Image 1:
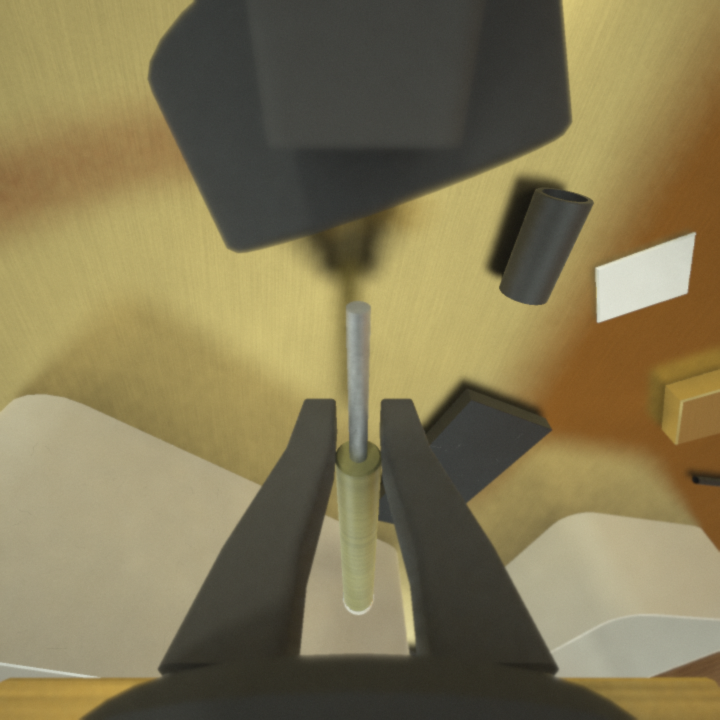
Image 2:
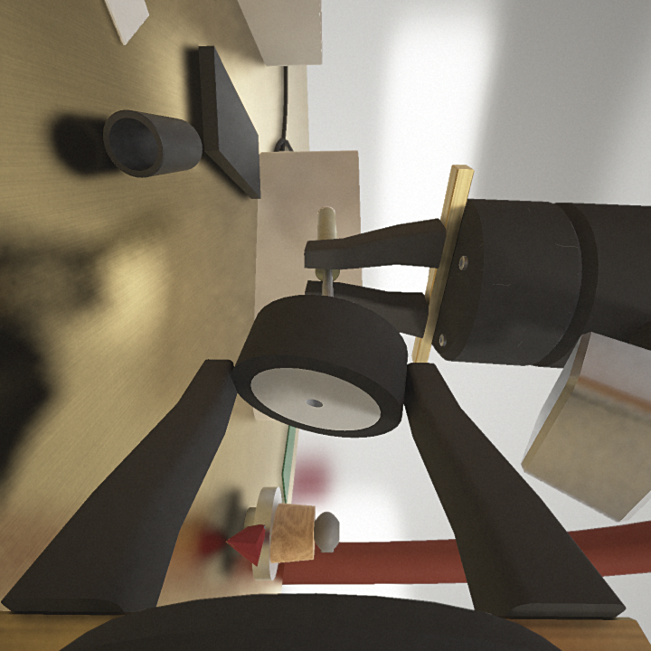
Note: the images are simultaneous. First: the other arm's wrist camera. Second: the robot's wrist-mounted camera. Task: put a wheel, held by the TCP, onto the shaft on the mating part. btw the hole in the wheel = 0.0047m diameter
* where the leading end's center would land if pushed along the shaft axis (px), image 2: (328, 313)
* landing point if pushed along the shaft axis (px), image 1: (380, 307)
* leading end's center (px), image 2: (329, 345)
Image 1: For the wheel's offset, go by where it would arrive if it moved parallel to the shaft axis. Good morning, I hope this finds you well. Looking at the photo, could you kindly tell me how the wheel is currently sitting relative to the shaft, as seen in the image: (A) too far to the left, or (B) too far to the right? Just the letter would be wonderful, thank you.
B
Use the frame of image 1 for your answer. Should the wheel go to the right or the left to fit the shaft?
It should go to the left.
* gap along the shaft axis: 18.5 mm
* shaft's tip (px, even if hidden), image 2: (328, 322)
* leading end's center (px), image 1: (385, 193)
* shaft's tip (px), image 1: (358, 307)
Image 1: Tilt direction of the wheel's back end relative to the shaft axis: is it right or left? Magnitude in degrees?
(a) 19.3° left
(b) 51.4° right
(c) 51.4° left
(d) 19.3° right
a
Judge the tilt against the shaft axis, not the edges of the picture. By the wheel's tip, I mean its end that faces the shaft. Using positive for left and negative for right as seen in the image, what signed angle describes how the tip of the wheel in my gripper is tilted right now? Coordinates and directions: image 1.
-19.3°
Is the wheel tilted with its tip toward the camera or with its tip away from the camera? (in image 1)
It's tilted 12.2° with its tip toward the camera.
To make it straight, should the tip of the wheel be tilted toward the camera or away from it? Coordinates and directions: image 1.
The tip should be tilted 12.2° away from the camera.
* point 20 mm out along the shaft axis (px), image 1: (358, 181)
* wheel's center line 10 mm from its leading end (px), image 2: (321, 374)
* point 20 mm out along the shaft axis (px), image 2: (328, 359)
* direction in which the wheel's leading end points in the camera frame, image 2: [0.22, -0.78, 0.58]
